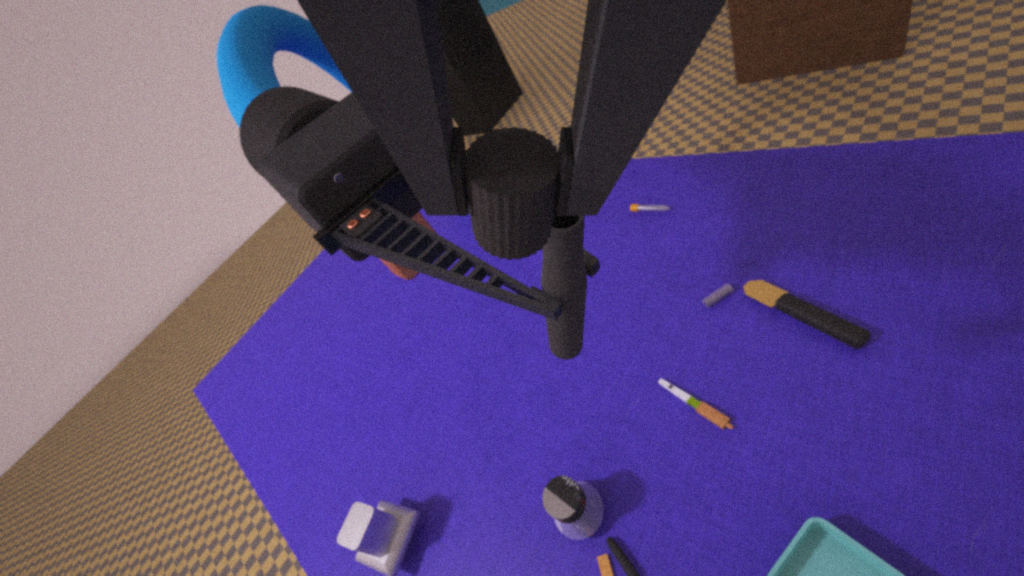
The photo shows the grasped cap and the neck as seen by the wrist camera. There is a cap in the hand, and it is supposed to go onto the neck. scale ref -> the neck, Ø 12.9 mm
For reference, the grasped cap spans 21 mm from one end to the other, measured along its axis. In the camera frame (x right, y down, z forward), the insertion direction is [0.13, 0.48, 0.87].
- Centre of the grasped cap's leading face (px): [512, 227]
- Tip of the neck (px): [561, 213]
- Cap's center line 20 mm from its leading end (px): [512, 164]
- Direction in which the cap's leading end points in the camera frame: [0.00, 0.49, 0.87]
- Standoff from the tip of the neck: 12 mm

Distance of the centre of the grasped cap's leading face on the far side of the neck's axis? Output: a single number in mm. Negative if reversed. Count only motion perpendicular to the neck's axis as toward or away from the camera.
-12

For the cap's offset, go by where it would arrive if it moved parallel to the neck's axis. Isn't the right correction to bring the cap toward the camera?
No

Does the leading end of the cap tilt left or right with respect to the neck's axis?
Left

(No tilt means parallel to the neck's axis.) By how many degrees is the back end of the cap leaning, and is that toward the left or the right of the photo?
7°, toward the right.
